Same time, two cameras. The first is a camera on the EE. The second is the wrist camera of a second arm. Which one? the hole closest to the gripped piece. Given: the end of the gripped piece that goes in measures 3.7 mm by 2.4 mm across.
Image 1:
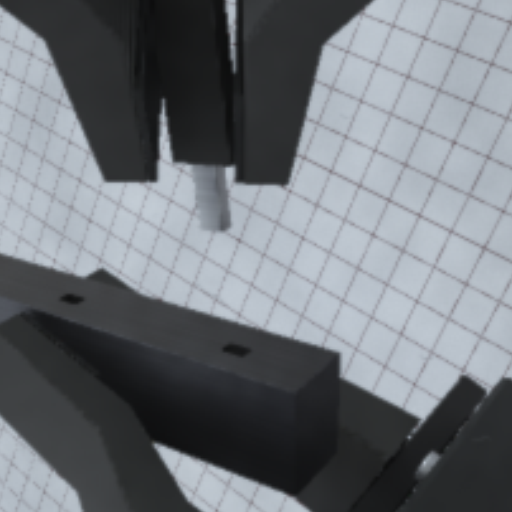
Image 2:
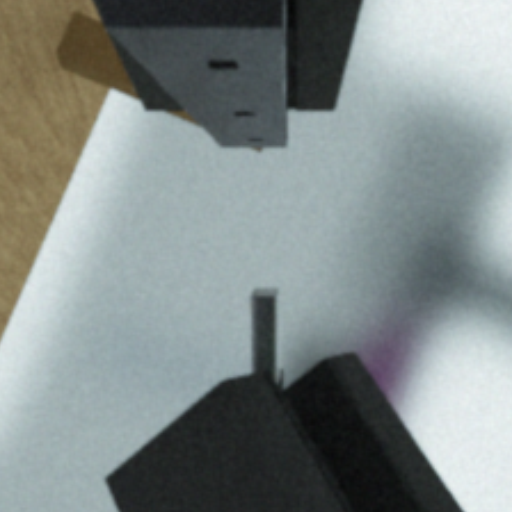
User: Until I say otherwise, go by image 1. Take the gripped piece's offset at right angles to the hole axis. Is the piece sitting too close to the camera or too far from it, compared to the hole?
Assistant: Too close

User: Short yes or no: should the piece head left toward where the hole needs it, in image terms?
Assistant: No

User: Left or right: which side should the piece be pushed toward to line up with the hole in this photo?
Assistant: right

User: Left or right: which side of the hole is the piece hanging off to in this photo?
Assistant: left

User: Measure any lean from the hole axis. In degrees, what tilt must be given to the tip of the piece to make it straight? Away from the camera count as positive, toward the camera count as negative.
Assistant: +3°

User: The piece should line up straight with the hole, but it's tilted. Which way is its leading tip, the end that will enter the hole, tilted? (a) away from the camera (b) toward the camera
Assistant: b

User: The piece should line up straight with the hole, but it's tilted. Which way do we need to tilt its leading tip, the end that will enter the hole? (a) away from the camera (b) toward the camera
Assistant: a

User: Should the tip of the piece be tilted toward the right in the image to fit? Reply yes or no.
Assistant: no

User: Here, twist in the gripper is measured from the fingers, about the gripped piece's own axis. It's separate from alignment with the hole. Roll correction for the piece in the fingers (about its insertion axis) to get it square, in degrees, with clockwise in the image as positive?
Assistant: -32°

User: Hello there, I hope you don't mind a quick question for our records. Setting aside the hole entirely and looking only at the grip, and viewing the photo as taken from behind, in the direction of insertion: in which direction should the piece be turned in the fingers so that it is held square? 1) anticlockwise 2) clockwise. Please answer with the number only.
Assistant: 1
